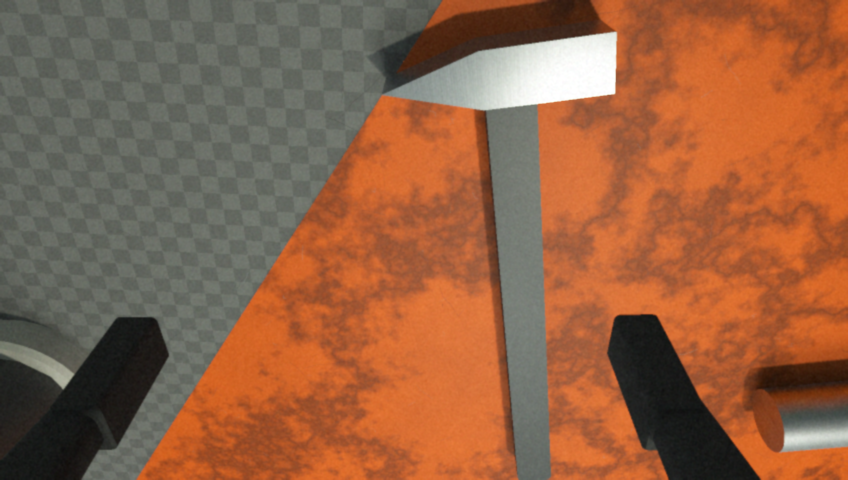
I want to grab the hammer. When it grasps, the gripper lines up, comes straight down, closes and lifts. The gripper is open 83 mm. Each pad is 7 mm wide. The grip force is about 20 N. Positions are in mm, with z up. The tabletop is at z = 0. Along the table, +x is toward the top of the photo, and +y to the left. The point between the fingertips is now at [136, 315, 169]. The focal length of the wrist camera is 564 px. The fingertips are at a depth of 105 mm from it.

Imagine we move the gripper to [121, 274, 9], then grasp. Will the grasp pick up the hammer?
Yes
